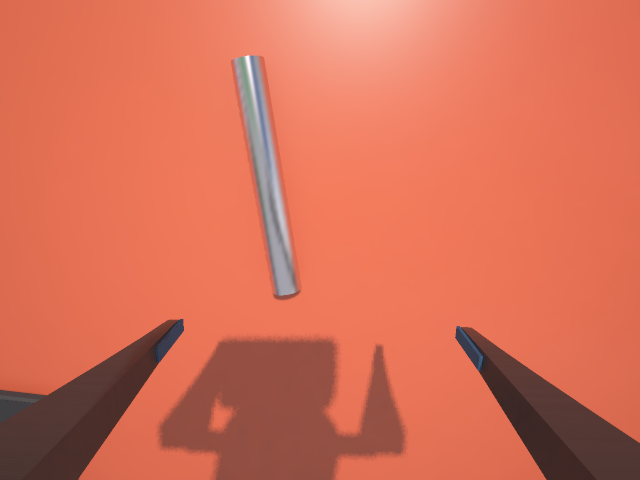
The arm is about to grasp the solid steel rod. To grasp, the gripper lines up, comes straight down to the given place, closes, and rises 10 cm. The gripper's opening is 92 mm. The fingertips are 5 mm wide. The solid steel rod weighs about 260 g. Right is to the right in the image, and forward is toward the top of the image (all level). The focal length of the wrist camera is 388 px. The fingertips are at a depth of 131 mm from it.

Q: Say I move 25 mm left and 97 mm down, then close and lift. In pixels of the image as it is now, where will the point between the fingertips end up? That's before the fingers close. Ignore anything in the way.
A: (277, 253)

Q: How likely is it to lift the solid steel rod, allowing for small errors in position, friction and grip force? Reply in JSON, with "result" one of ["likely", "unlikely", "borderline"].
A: {"result": "unlikely"}
